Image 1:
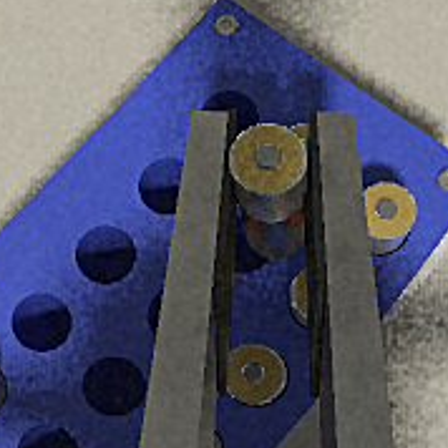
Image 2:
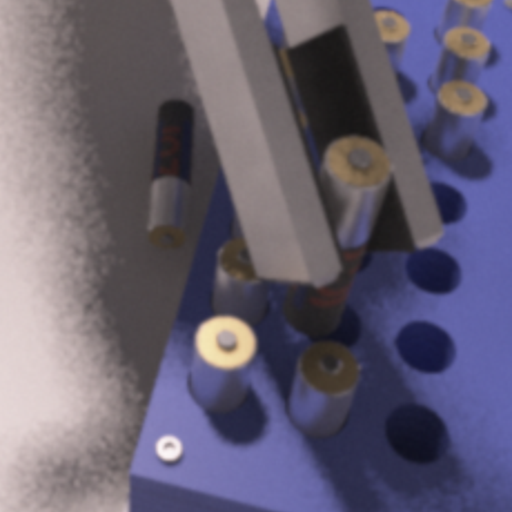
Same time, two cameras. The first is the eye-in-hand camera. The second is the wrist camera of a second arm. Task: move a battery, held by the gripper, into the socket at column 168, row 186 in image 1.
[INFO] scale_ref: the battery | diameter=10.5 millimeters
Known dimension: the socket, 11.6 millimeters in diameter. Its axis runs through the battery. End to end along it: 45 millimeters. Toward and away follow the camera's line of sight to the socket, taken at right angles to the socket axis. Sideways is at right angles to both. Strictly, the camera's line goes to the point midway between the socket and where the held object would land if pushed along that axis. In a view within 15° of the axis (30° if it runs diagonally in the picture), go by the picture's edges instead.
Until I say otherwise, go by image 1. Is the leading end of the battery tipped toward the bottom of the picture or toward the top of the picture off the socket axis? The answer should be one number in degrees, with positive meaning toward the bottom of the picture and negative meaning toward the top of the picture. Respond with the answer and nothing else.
2
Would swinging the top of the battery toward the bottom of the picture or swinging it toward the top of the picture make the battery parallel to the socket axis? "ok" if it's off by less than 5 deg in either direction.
ok
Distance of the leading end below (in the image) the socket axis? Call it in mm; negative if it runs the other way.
10.8
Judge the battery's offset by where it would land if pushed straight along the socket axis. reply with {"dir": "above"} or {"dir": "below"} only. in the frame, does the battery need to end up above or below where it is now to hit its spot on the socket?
{"dir": "above"}
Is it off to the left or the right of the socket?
right
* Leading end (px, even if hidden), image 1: (276, 231)
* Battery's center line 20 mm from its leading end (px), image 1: (273, 203)
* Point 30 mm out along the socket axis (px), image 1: (145, 141)
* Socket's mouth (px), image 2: (425, 346)
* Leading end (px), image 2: (310, 313)
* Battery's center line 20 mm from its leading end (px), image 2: (330, 250)
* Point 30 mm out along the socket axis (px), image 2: (465, 253)
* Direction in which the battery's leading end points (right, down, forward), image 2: [-0.09, 0.67, 0.74]
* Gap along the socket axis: 8.9 mm
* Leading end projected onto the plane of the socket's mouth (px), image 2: (304, 338)
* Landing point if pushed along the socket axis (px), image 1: (277, 240)
